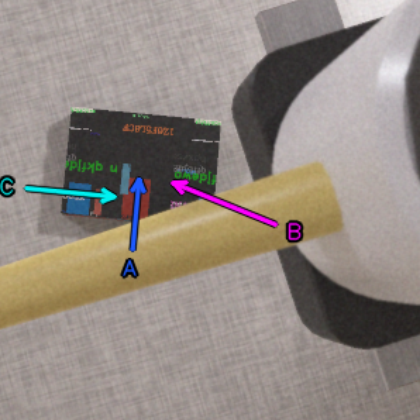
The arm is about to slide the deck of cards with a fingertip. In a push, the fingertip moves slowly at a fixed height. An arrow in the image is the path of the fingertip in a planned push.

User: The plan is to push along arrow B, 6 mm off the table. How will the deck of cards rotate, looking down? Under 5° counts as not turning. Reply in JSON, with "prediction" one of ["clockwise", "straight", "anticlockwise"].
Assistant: {"prediction": "straight"}

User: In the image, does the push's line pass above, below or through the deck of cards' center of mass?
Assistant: Through it

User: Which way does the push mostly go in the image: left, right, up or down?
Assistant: left
